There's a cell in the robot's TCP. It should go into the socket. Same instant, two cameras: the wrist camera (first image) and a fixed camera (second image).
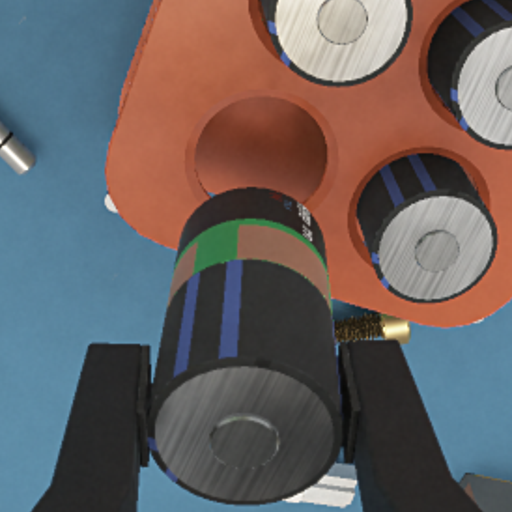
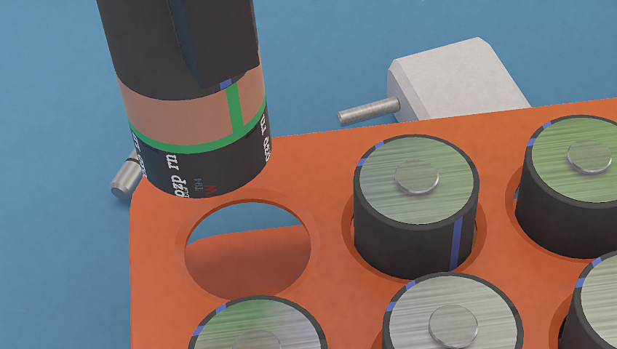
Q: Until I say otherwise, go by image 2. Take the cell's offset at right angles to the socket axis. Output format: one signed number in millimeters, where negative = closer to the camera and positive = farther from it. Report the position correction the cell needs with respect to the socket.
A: -2.0
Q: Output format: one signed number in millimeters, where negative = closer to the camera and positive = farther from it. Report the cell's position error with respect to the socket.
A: 2.0
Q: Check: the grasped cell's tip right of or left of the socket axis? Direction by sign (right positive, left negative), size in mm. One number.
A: -5.4
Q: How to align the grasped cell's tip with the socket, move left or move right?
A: Right
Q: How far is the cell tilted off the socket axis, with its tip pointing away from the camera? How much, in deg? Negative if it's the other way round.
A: -4
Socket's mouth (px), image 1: (262, 162)
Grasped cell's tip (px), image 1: (251, 252)
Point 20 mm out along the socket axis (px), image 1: (268, 205)
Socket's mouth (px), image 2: (247, 244)
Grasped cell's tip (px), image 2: (205, 150)
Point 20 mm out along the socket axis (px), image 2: (238, 185)
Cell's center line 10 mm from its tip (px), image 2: (198, 113)
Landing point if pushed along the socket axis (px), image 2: (221, 241)
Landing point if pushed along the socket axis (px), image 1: (244, 182)
